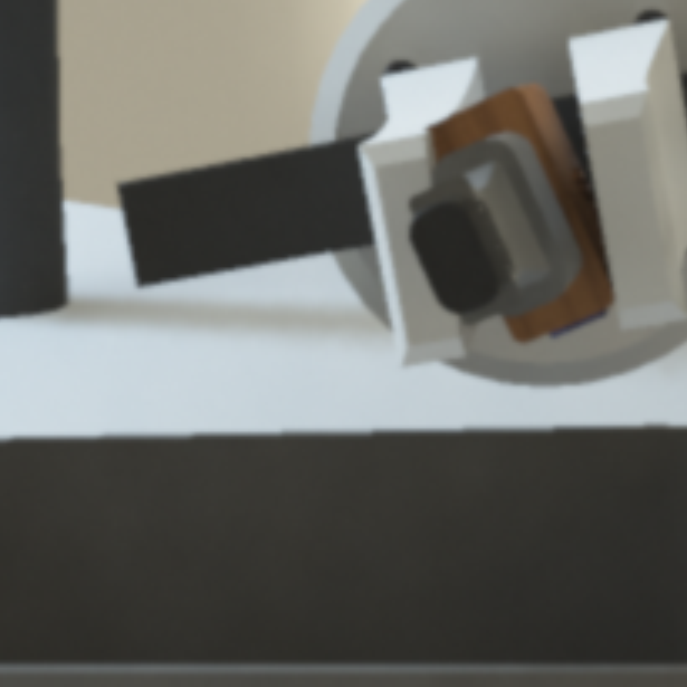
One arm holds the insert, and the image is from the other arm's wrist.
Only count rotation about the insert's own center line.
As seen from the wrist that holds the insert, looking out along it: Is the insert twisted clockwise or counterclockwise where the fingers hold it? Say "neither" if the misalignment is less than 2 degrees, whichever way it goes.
Clockwise

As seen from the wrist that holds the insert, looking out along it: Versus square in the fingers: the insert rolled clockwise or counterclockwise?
Clockwise
